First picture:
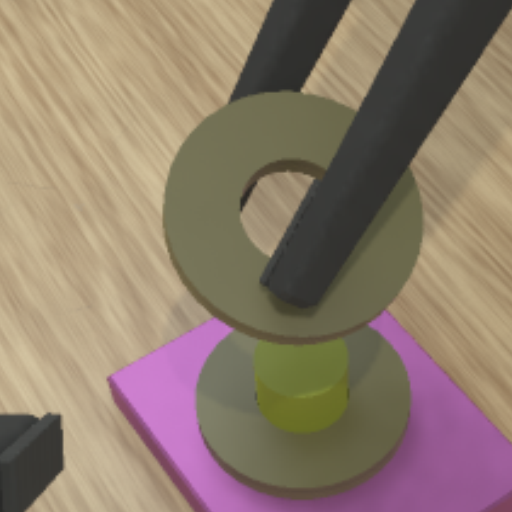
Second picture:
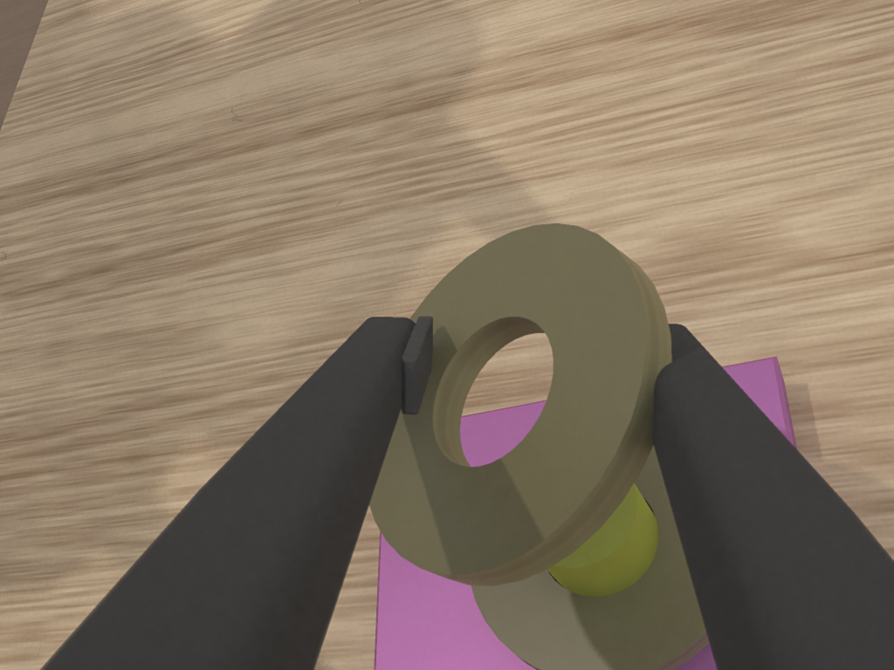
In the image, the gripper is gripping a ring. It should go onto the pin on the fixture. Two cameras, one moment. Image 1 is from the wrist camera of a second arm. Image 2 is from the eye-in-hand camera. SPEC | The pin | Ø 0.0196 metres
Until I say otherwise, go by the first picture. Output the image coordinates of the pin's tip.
[300, 357]

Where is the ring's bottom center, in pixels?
[291, 222]

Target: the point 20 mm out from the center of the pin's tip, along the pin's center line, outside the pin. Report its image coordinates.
[297, 297]

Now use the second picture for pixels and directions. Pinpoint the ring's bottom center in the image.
[517, 405]

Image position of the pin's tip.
[575, 507]

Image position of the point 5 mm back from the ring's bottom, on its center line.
[491, 390]

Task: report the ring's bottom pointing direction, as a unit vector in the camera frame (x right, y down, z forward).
[0.69, 0.41, 0.60]

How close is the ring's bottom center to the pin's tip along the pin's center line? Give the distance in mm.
36.8 mm

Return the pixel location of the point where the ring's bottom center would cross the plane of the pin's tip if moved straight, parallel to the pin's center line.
[596, 513]

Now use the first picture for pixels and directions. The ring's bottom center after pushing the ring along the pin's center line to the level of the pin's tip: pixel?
[297, 343]

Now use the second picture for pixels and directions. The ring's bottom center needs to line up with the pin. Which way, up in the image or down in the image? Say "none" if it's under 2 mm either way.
none

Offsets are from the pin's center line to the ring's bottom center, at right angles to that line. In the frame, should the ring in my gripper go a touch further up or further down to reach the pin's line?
up

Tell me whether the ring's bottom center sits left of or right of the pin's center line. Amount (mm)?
Right, 3.4 mm

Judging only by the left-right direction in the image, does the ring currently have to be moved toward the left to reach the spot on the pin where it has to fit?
Yes

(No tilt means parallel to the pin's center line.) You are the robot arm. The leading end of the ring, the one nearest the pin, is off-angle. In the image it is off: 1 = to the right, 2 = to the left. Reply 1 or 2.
1
